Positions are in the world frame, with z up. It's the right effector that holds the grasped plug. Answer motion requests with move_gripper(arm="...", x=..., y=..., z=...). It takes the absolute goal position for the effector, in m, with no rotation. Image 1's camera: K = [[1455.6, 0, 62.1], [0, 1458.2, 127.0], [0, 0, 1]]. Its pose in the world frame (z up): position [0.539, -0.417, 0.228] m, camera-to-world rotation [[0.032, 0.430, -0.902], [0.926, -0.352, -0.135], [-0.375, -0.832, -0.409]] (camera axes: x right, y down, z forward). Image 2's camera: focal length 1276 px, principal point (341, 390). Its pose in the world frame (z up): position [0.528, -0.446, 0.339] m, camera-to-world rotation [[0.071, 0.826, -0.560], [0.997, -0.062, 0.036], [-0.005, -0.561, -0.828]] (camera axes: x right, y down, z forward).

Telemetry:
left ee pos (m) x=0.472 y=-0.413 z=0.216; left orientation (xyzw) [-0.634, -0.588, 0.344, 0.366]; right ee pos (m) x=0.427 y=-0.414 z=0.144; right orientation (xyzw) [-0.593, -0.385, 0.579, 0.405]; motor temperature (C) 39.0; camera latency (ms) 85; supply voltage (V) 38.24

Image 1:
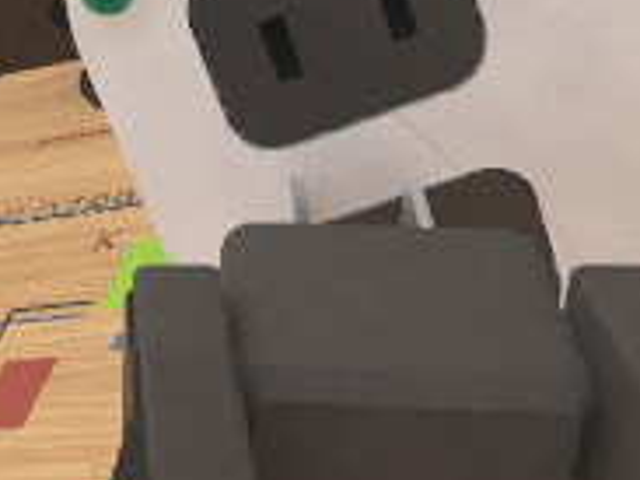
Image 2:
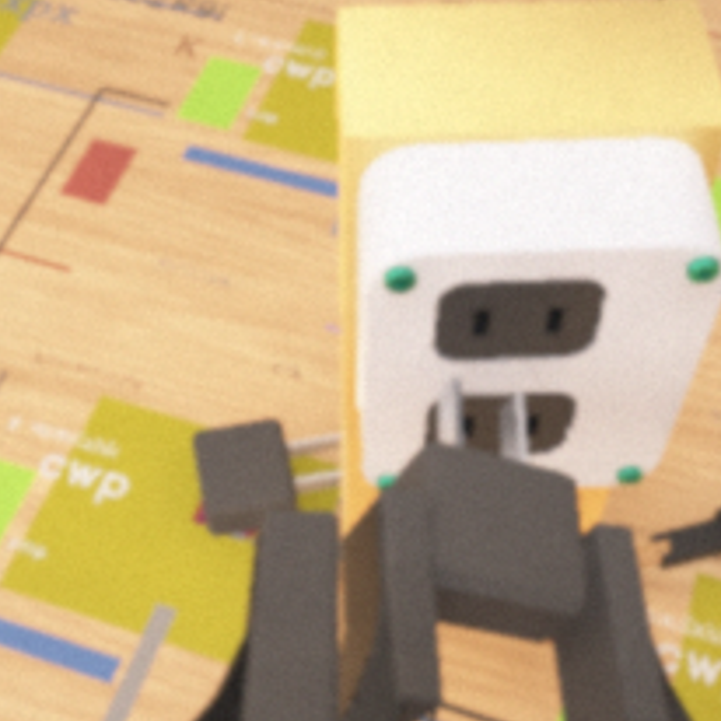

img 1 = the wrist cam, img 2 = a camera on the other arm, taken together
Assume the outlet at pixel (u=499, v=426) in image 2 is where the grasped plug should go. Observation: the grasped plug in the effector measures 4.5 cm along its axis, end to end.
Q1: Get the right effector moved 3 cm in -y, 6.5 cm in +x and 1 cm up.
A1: move_gripper(arm="right", x=0.492, y=-0.444, z=0.154)
